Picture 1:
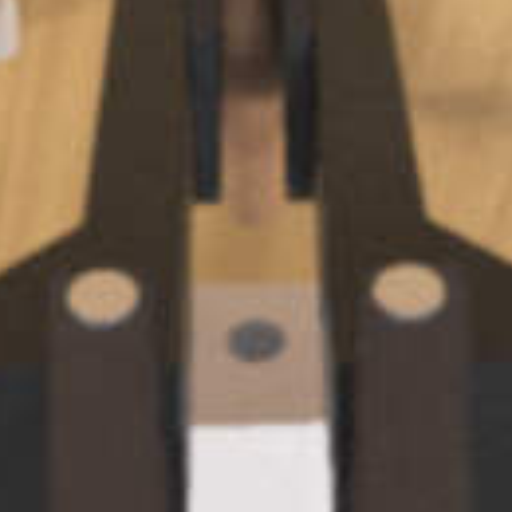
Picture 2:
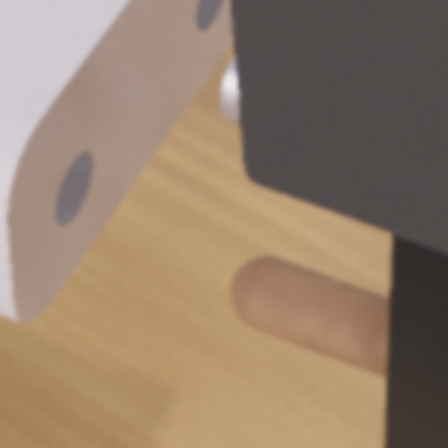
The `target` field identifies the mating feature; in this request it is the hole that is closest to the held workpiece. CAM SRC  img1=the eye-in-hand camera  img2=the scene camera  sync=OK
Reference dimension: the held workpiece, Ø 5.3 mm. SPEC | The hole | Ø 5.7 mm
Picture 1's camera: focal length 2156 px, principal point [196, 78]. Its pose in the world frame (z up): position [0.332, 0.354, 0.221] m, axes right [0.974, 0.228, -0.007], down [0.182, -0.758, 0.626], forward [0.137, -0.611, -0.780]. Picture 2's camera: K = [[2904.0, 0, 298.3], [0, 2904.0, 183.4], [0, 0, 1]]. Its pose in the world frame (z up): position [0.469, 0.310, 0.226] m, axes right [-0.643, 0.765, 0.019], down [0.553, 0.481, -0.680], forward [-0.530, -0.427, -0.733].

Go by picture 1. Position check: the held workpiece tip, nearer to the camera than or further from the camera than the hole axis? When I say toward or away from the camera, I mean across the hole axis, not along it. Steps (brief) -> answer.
Picture 1: tip at [253, 219], hole at [255, 341]
Picture 2: tip at [233, 281], hole at [74, 189]
Let g be the gap along the axis, d the offset away from picture 1's camera, and s the offset to the right in picture 1
s ≈ 0.1 mm
In picture 1 it looks 11.2 mm out along the axis: 0.7 g + 0.72 d = 11.2
In picture 2 it looks 12.7 mm out along the axis: 0.94 g + 0.27 d - 0.21 s = 12.7
Solving: g = 12.6 mm, d = 3.3 mm
Answer: further
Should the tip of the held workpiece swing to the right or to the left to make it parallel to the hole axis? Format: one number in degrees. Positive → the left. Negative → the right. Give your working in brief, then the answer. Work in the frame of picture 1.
Tip at [253, 219]
20 mm back along its center line: [250, 51]
If it were straight, that would be at [250, 51]
The difference has a component of 0.2 px to the right
At about 11.42 px/mm, that's 0.2 / 11.42 = 0.0 mm
Its tail end leans asin(0.0 / 20) = 0° that way
Answer: 0
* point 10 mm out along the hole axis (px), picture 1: [254, 265]
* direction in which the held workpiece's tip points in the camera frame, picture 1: [0.03, 0.78, 0.63]
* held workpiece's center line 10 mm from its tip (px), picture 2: [363, 329]
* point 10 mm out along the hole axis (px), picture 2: [202, 235]
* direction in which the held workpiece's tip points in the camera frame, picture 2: [-0.91, -0.32, 0.28]
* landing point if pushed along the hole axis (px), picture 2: [76, 222]
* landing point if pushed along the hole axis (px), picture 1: [255, 315]
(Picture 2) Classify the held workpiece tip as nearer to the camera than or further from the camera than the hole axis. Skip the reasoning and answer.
further
